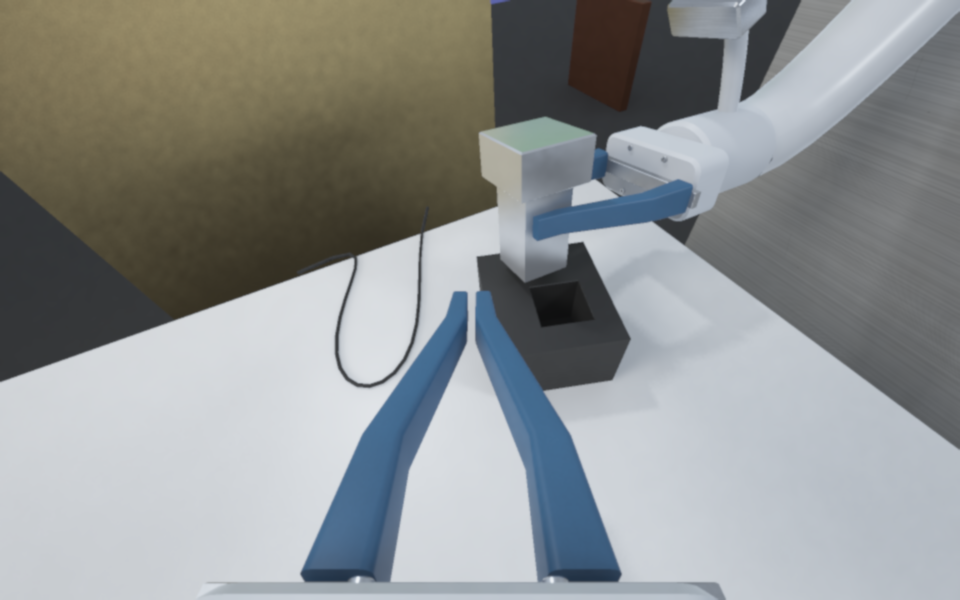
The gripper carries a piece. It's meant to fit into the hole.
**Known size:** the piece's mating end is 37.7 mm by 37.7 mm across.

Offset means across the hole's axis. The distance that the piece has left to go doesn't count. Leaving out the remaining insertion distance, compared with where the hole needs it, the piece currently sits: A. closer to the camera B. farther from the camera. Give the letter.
B
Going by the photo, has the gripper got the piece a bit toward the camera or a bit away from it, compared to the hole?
A bit away from the camera, 30 mm.
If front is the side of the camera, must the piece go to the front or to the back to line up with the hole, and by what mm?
To the front, 30 mm.
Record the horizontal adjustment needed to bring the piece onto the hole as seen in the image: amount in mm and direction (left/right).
25 mm right
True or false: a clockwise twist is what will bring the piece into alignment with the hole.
True
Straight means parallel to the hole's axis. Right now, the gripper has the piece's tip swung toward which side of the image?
Right
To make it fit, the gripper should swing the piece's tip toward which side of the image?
Left
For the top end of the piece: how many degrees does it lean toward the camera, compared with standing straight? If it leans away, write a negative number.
-9°
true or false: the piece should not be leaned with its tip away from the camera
false
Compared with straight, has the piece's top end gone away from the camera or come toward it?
Away
